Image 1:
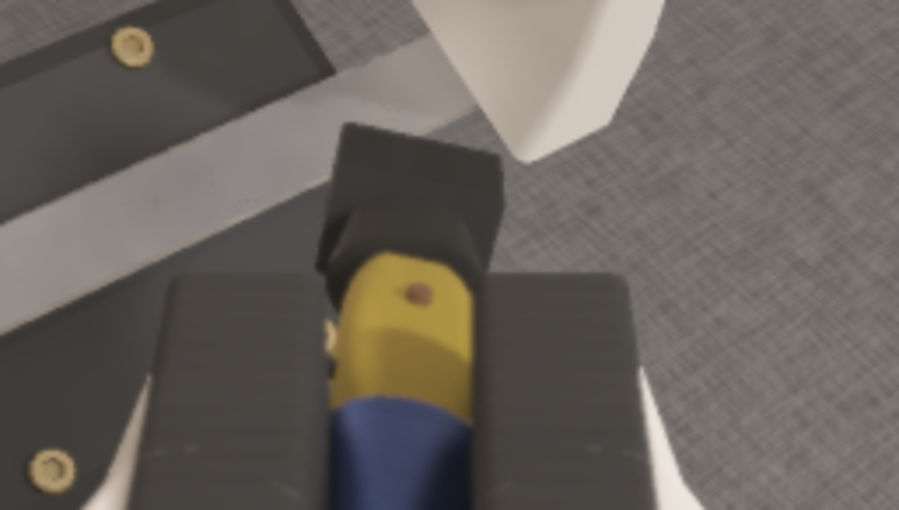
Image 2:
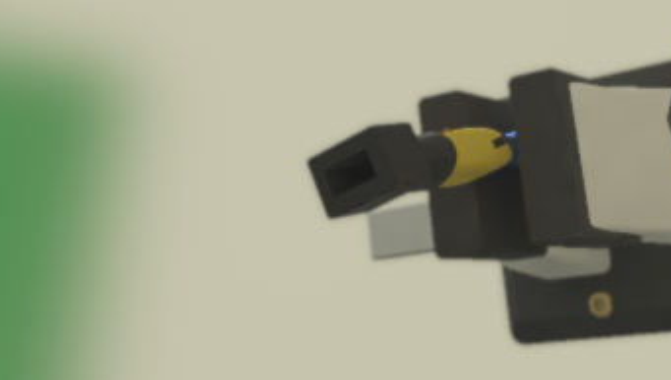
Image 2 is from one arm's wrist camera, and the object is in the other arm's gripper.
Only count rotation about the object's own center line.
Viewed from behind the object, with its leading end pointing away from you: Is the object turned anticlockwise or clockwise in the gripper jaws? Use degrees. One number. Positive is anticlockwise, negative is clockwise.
-13
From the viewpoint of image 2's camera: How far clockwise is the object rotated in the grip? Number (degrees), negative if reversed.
-13
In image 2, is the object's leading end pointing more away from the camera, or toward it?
toward
